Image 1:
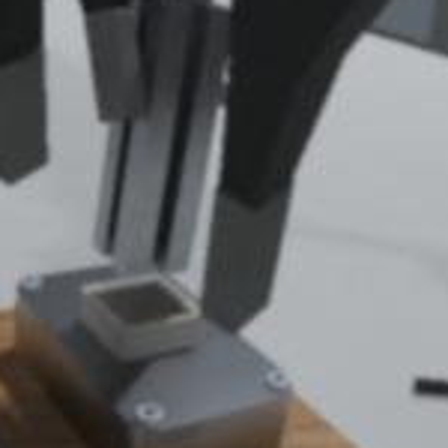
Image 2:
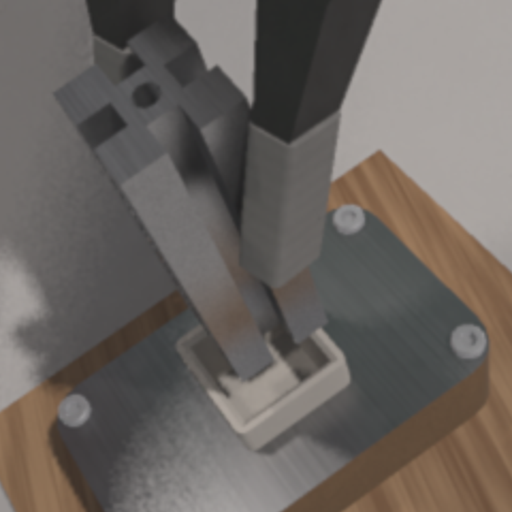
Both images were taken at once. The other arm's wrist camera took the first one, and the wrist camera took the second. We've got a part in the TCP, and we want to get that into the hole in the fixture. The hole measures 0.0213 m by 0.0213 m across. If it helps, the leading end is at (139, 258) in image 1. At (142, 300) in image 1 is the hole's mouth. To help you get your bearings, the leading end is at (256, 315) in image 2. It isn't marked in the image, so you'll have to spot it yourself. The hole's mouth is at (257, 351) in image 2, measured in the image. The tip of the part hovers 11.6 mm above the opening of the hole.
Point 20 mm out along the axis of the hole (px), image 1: (148, 234)
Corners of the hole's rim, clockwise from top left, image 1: (92, 289), (156, 278), (194, 311), (127, 324)
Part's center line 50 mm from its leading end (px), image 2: (190, 182)
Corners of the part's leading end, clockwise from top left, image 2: (189, 308), (270, 251), (328, 322), (242, 382)
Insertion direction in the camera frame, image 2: [0.27, 0.52, 0.81]
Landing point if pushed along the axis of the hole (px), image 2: (268, 341)
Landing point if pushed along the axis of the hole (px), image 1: (135, 295)
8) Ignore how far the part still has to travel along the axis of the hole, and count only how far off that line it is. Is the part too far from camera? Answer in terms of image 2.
Yes
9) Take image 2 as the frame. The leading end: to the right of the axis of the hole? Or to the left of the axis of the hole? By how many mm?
Right, 2.8 mm
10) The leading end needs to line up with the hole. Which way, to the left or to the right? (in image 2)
Left
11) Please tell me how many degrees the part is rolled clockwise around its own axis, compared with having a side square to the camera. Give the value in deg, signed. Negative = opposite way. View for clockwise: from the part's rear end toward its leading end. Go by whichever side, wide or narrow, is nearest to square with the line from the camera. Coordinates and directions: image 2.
-10
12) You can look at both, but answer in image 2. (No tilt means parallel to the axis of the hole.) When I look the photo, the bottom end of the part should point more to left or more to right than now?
left
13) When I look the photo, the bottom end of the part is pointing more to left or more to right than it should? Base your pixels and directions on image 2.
right
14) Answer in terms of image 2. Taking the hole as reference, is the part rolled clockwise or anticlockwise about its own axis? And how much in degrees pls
Clockwise, 1°
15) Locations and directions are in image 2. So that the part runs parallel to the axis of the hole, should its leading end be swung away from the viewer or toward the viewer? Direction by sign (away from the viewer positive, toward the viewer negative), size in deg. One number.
-3
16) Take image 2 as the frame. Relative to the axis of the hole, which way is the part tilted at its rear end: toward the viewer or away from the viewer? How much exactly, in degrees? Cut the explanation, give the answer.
Toward, 3°
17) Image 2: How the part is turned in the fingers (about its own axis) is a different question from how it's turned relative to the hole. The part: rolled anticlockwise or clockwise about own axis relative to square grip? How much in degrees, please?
Clockwise, 16°
